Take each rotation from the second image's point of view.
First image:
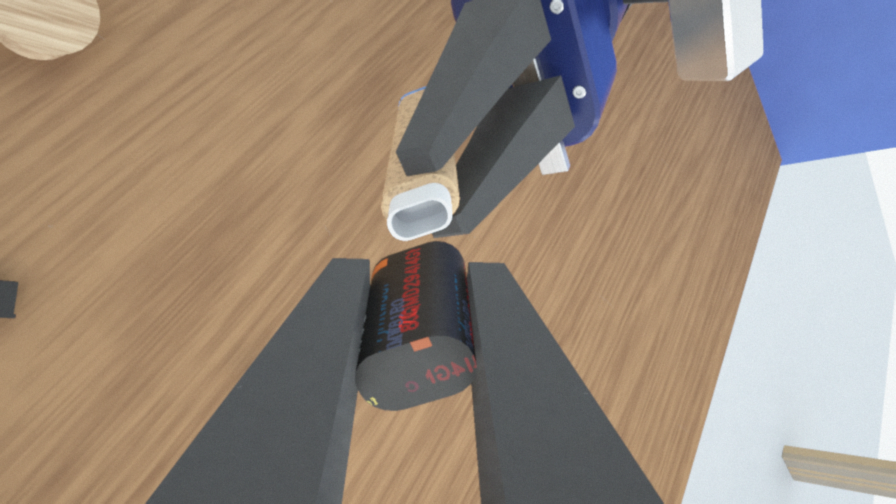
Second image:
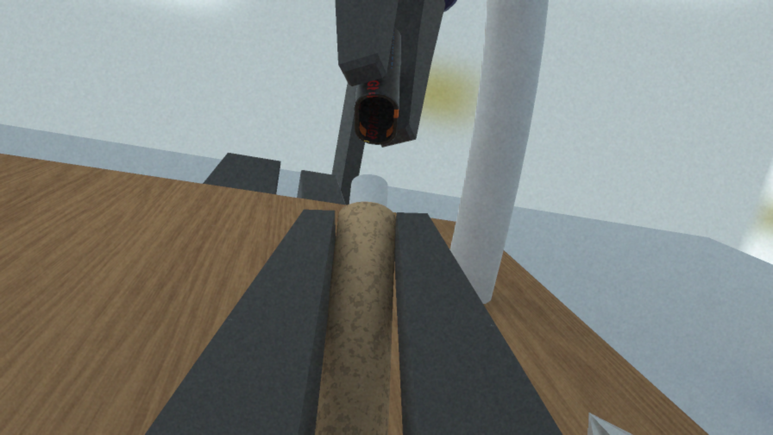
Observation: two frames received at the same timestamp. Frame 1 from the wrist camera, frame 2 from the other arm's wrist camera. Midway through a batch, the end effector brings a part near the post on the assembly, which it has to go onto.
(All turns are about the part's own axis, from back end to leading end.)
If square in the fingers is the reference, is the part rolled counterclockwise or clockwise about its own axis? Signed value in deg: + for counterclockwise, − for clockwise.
-22
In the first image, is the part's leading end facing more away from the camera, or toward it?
Away
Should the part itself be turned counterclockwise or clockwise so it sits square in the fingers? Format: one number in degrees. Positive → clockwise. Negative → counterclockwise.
-22
